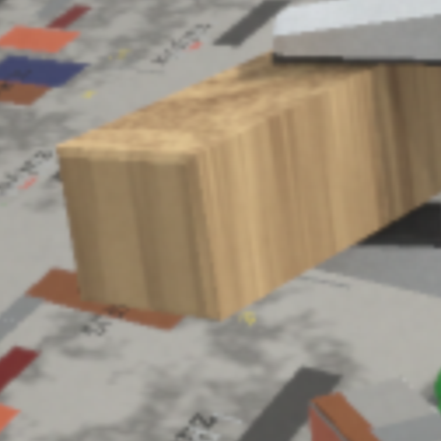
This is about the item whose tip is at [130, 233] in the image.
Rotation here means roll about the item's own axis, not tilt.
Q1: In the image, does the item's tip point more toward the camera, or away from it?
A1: toward
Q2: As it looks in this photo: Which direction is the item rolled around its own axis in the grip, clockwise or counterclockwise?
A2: counterclockwise
